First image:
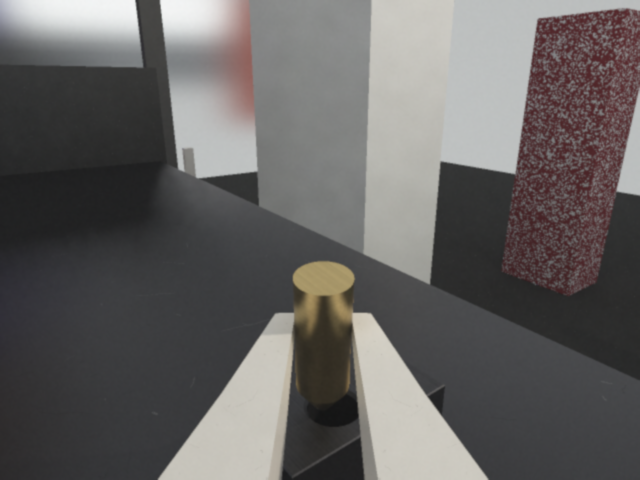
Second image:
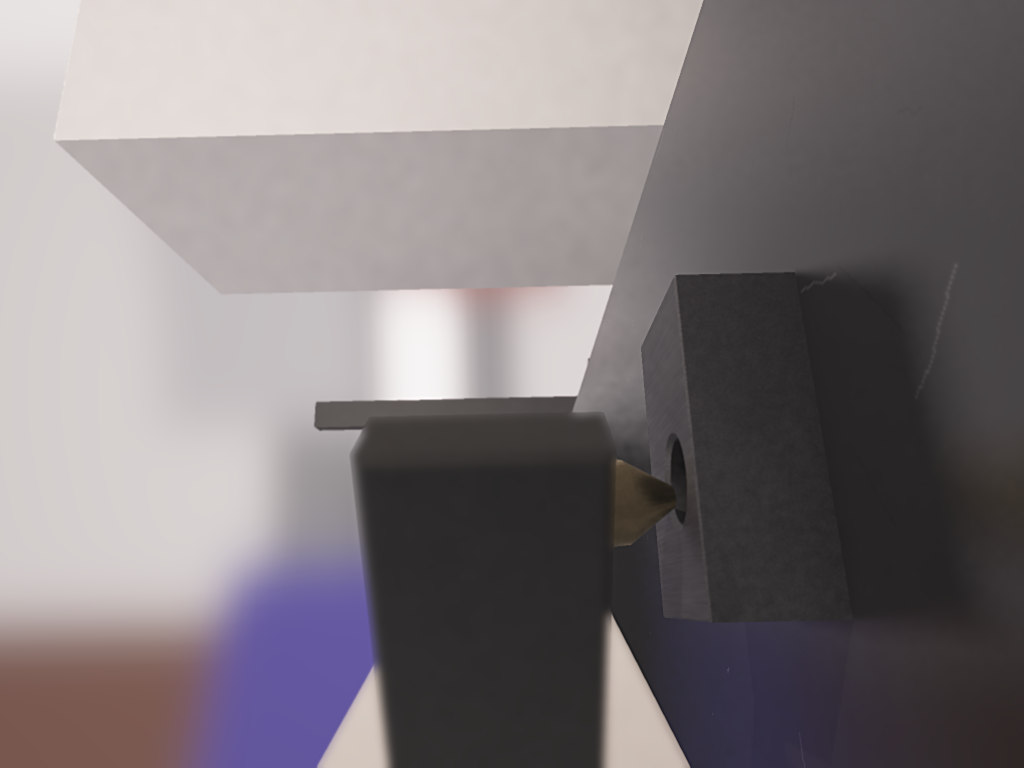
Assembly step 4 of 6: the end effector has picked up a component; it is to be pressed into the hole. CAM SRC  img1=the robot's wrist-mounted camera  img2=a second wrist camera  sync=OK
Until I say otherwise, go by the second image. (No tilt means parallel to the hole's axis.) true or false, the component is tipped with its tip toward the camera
false

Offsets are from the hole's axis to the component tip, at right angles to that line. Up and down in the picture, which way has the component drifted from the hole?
Down

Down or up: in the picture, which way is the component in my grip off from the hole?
down

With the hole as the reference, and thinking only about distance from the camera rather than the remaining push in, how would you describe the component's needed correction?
Closer to the camera

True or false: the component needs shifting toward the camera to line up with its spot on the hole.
True

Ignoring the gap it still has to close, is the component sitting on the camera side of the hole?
No

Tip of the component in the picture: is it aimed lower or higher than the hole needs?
higher
